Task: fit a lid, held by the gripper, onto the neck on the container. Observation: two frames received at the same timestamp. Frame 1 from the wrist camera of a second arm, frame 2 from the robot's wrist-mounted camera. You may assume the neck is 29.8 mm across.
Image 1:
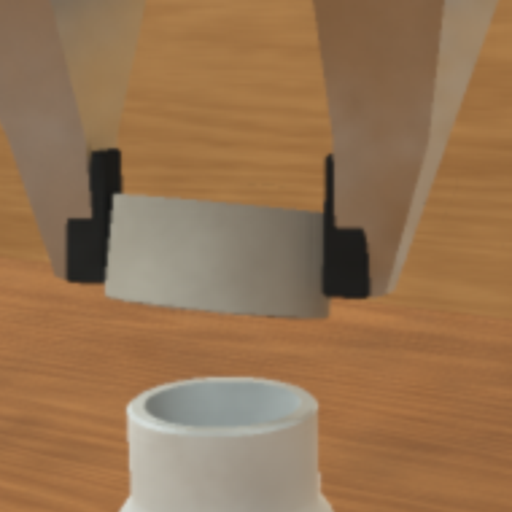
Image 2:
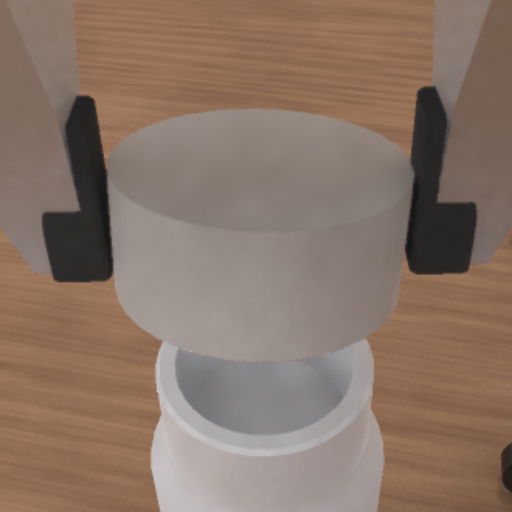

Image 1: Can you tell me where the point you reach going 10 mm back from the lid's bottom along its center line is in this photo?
[222, 242]

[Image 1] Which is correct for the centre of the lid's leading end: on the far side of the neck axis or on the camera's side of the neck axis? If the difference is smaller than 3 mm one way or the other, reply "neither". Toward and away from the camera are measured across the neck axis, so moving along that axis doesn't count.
neither

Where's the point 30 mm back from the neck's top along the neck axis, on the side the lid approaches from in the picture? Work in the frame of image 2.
[259, 185]

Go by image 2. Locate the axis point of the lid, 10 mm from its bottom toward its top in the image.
[259, 205]

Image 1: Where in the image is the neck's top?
[221, 402]

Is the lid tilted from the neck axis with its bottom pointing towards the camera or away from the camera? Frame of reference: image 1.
Towards

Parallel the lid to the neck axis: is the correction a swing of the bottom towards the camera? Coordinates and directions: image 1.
No

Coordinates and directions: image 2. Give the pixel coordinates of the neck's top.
[264, 360]

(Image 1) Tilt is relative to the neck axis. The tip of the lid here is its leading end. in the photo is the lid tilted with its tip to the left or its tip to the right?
left

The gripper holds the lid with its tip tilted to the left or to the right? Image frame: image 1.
The tip is tilted to the left.

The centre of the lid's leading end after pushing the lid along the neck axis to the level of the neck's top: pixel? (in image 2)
[260, 359]

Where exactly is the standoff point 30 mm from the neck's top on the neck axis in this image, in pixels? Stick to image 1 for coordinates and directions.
[216, 213]

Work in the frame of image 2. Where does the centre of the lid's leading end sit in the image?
[257, 278]

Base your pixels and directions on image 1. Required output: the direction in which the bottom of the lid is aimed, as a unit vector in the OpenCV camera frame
[-0.09, 0.99, 0.12]

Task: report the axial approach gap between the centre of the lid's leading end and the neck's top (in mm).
15.4

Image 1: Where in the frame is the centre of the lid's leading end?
[215, 307]

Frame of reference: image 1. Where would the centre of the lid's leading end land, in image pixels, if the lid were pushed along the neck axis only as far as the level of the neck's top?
[218, 402]

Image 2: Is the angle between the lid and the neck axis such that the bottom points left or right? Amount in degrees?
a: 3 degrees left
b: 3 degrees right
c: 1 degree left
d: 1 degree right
a

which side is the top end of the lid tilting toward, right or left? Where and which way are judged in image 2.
right
